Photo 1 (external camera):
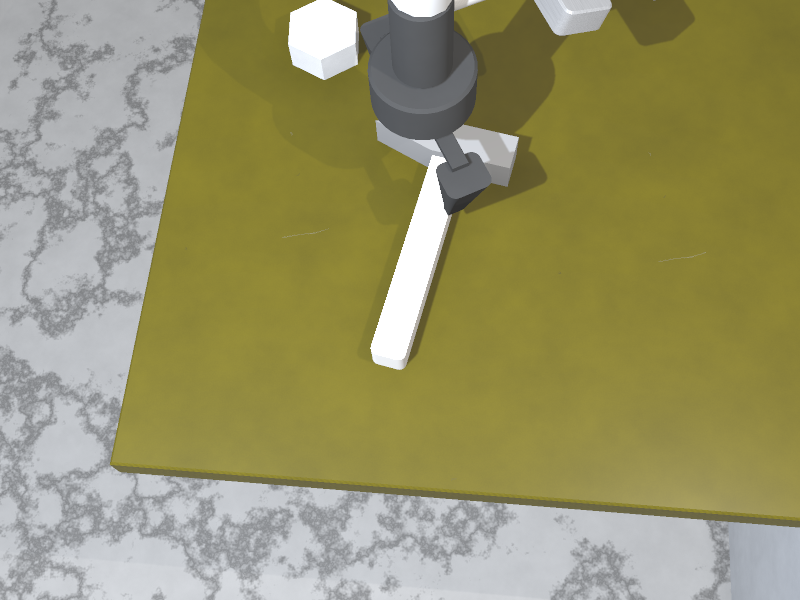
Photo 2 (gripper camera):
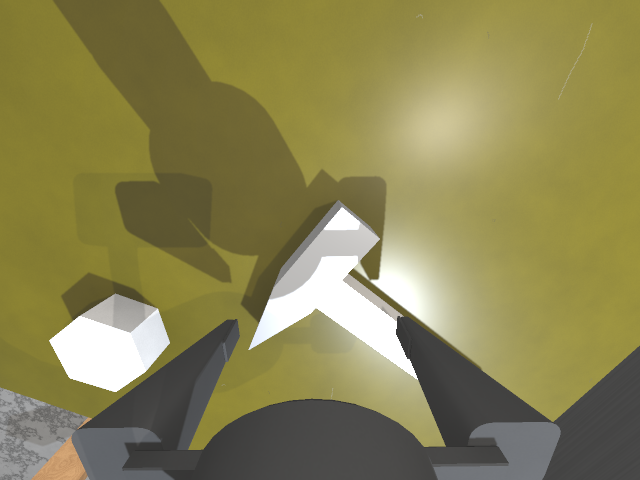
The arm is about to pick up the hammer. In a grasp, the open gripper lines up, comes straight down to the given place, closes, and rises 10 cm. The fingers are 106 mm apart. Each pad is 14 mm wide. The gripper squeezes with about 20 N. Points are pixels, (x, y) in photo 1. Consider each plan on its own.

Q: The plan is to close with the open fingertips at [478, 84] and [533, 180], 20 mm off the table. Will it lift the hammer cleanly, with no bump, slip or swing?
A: No

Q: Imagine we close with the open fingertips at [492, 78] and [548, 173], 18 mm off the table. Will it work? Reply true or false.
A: false
